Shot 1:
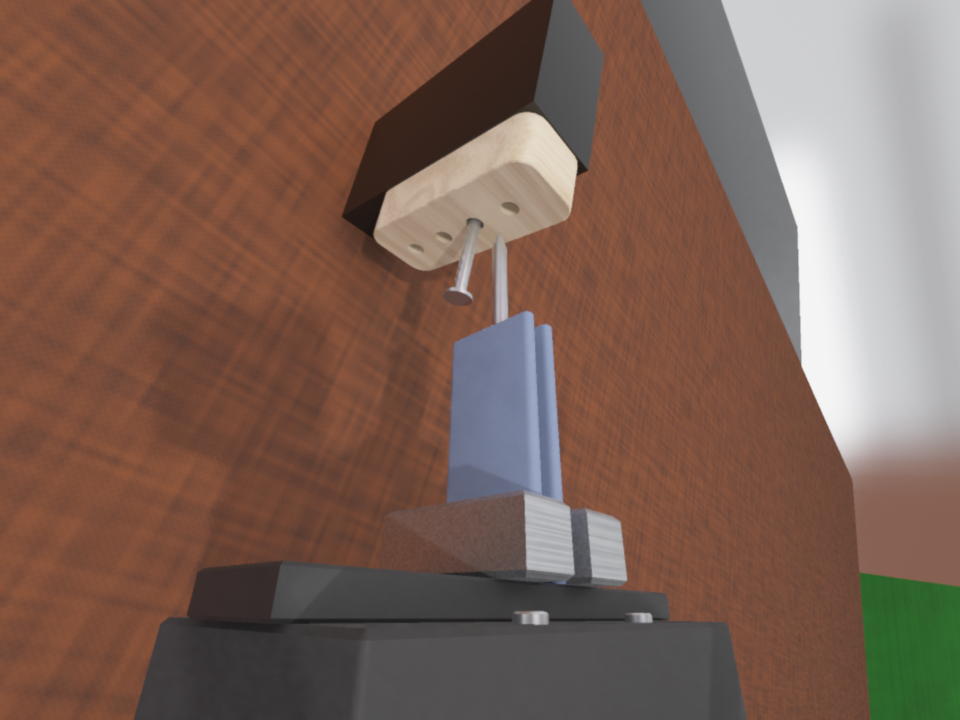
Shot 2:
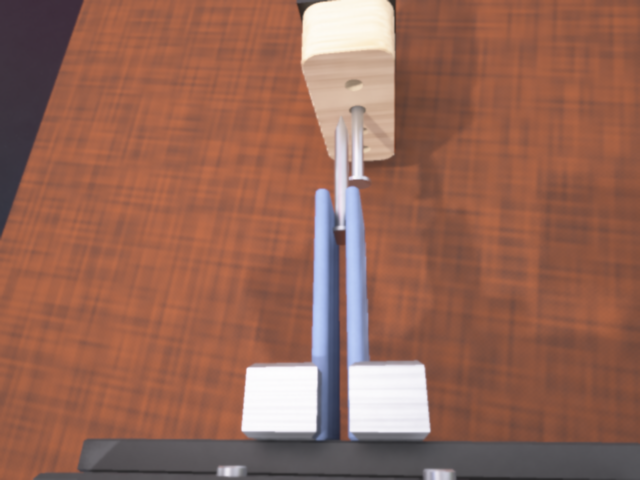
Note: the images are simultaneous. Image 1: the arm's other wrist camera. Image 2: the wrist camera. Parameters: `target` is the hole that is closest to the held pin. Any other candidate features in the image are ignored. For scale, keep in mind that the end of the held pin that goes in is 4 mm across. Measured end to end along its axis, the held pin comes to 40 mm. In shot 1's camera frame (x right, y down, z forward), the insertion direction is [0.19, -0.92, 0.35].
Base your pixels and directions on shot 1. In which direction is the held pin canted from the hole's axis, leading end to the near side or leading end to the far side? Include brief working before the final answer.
Leading end at (499, 232)
20 mm back along its center line: (499, 292)
If it were straight, that would be at (486, 295)
The difference has a component of 4.5 px to the near side
At about 1.94 px/mm, that's 4.5 / 1.94 = 2.3 mm
Its rear end leans asin(2.3 / 20) = 7° that way, so its leading end points to the far side
Answer: Far side
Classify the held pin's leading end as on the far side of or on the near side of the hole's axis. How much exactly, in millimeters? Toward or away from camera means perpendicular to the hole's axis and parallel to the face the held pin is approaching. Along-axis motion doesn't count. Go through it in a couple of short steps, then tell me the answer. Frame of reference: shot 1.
Shot 1: leading end at (499, 232), hole at (509, 208)
Shot 2: leading end at (341, 116), hole at (353, 85)
Let g be the gap along the axis, d the offset away from shot 1's camera, and s the offset to the right in shot 1
s ≈ -1.6 mm
In shot 1 it looks 6.5 mm out along the axis: 0.77 g + 0.63 d = 6.5
In shot 2 it looks -3.7 mm across the axis (right is positive): 0.75 d + 0.66 s = -3.7
Solving: g = 11.3 mm, d = -3.5 mm
Answer: Near side, 3.5 mm
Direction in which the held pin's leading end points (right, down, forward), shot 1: [0.01, -0.89, 0.46]
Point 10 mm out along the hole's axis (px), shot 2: (353, 114)
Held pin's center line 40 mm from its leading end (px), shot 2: (342, 236)
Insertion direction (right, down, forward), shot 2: [0.02, -0.96, 0.27]
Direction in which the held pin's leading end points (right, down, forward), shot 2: [0.01, -0.89, 0.46]
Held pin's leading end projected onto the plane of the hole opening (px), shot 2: (341, 83)
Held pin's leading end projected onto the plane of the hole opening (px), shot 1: (506, 199)
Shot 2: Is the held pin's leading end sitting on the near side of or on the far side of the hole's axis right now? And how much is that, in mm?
Near side, 1.1 mm
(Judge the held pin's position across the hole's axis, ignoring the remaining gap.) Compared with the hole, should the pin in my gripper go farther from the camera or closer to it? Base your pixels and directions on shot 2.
It should go farther from the camera.
